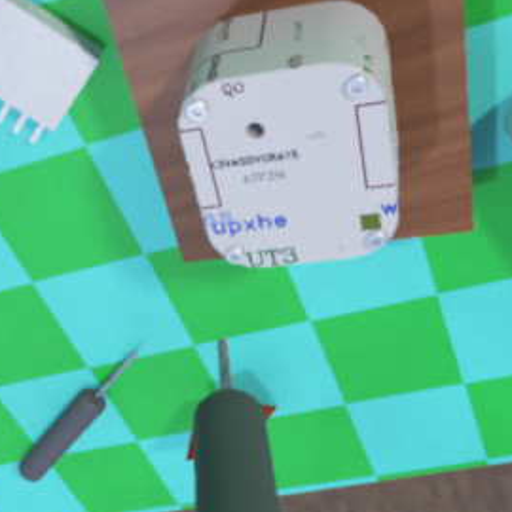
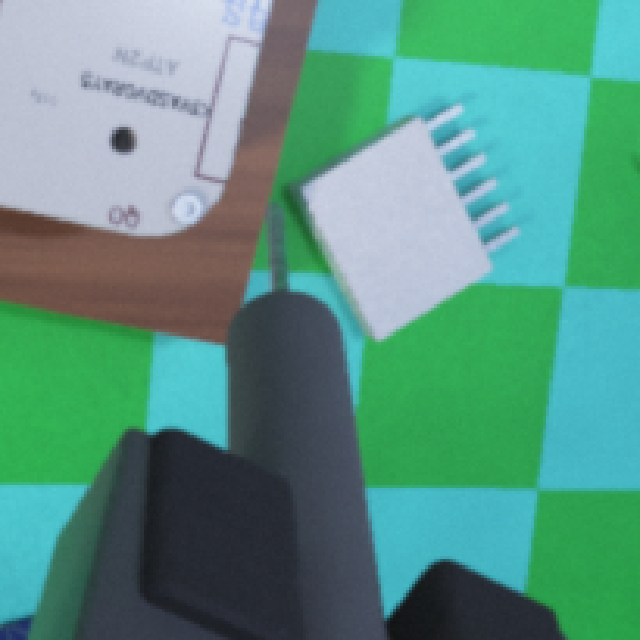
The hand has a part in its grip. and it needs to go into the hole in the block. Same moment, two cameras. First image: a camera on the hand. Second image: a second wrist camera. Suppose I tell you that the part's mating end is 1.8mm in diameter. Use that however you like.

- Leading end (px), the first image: (221, 337)
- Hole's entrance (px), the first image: (255, 131)
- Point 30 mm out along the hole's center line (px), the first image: (241, 217)
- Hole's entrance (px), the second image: (124, 140)
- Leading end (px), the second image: (273, 201)
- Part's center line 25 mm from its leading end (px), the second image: (281, 307)
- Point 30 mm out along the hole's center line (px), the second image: (184, 159)
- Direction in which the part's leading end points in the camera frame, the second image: [0.00, -0.45, 0.89]
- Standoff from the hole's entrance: 65.2 mm
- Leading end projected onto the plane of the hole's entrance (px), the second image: (119, 149)
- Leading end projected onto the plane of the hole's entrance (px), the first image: (255, 125)

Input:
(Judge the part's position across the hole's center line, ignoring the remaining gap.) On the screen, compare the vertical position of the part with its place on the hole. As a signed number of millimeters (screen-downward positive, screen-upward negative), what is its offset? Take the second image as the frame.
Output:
+1.4 mm

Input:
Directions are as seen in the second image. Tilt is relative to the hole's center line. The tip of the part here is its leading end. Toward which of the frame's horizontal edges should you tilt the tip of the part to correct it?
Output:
Toward the bottom edge

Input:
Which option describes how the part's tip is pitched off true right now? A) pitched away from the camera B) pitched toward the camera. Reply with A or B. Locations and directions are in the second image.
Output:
A

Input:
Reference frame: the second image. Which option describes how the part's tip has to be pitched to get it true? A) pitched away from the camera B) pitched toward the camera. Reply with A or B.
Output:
B

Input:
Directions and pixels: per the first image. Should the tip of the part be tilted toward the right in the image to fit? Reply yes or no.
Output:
yes

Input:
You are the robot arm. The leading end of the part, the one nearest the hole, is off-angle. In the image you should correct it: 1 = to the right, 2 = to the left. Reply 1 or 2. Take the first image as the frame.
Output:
1
